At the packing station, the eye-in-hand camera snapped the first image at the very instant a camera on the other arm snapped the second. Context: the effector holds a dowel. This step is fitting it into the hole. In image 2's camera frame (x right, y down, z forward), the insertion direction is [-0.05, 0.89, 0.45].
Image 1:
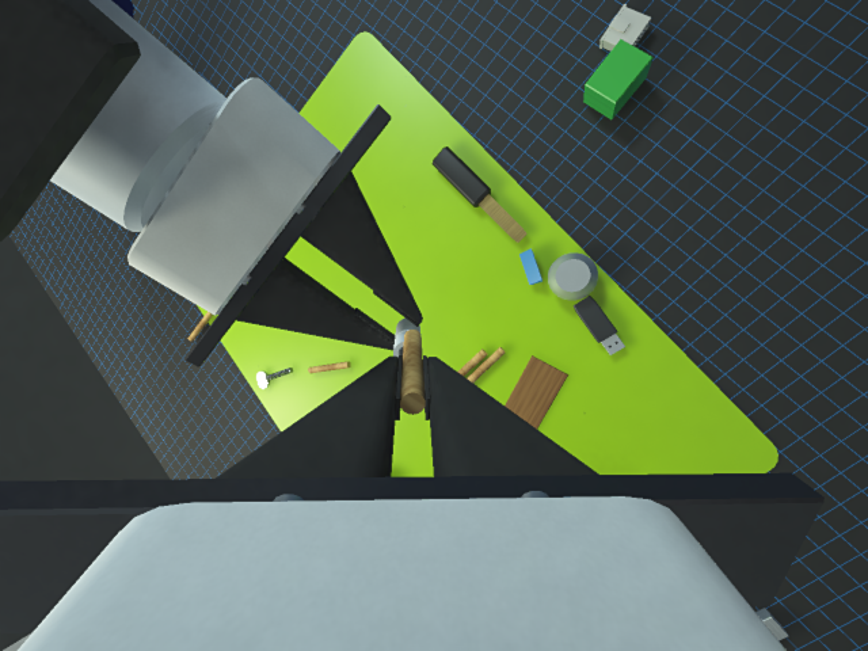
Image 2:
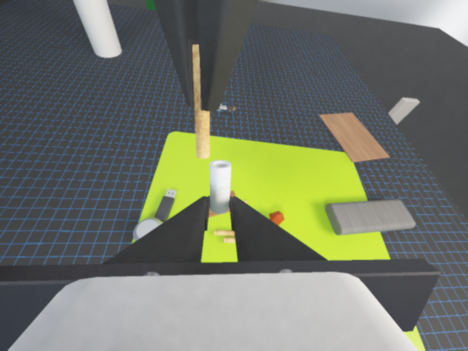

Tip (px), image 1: (412, 337)
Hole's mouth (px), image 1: (407, 354)
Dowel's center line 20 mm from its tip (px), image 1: (412, 360)
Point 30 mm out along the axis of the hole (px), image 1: (406, 392)
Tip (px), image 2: (203, 156)
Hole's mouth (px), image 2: (220, 164)
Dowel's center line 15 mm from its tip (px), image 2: (202, 125)
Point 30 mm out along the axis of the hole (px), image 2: (221, 104)
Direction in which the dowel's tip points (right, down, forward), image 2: [-0.05, 0.89, 0.45]
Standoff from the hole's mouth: 6 mm
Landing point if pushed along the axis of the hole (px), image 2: (203, 167)
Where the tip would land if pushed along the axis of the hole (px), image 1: (412, 331)
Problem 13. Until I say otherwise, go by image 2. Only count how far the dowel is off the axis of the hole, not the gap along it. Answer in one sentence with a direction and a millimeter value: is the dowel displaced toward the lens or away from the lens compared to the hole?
It is displaced 5 mm toward the lens.
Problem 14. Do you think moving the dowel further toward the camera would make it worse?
Yes
